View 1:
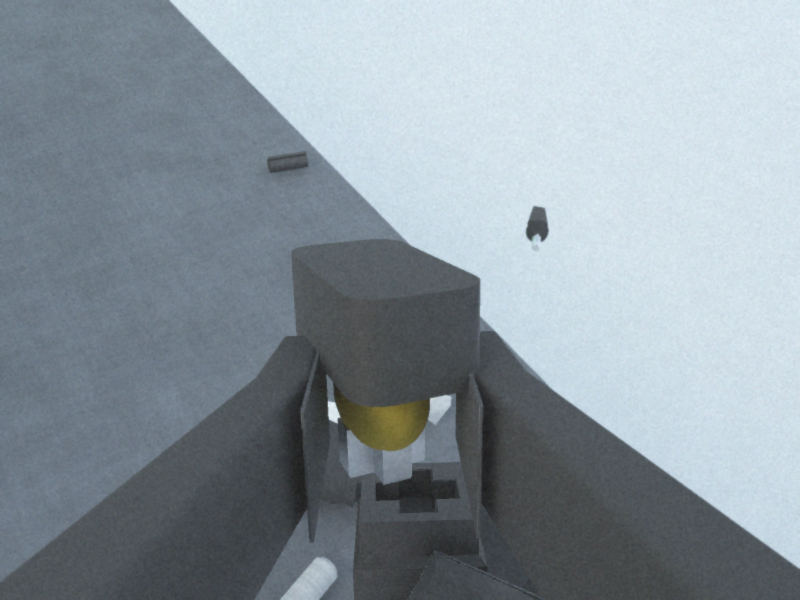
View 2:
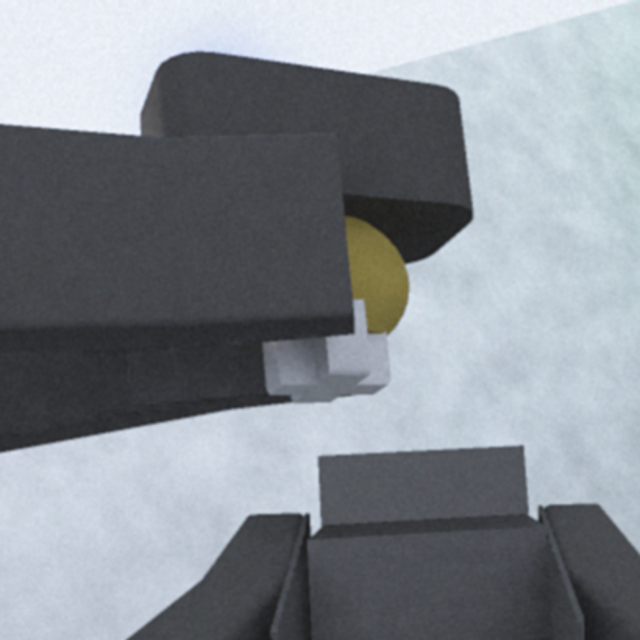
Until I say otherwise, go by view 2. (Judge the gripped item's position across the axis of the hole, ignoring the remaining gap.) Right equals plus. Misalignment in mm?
-10.6 mm
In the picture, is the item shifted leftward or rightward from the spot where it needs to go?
It's shifted leftward.
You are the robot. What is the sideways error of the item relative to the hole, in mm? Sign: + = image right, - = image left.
-10.6 mm
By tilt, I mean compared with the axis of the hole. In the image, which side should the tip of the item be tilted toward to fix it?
Left
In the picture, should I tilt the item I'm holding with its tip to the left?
Yes
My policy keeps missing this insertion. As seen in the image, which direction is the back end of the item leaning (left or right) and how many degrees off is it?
Left, 3 degrees
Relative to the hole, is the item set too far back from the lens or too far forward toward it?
Too far back from the lens, 6.7 mm.
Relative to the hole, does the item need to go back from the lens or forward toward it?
Forward toward the lens, 6.7 mm.
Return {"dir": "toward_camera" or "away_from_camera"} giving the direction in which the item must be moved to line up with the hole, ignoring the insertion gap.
{"dir": "toward_camera"}
